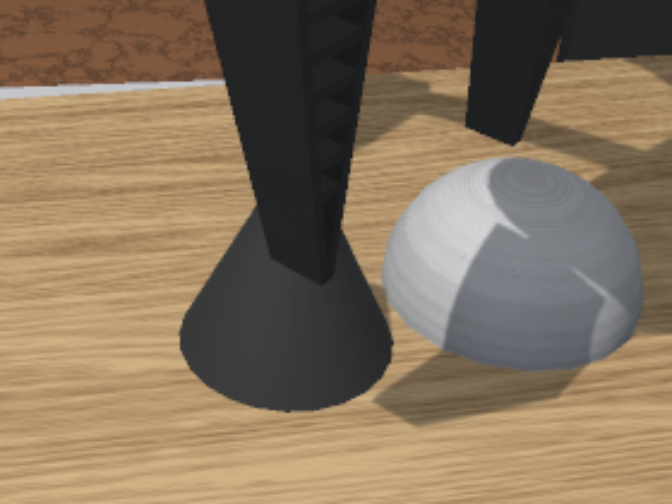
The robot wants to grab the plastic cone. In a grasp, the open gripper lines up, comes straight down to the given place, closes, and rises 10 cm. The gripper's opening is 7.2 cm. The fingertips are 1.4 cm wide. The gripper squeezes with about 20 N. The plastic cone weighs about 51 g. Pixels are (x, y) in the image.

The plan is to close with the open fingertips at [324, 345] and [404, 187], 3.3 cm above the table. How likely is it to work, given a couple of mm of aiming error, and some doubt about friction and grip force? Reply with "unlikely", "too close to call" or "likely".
unlikely
